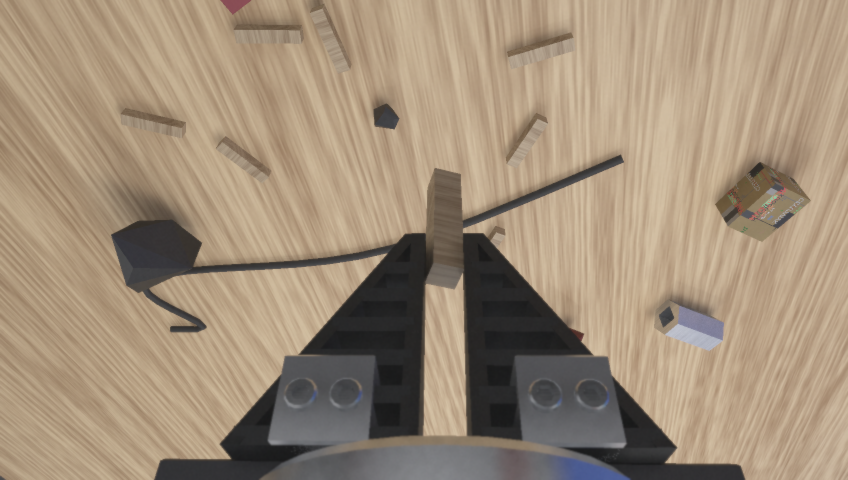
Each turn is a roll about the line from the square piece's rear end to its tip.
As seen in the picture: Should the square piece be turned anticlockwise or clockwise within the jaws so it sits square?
anticlockwise
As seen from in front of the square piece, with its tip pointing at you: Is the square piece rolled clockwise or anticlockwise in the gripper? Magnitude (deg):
anticlockwise, 17°
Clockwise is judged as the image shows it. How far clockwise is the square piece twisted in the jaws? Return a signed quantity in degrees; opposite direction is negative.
17
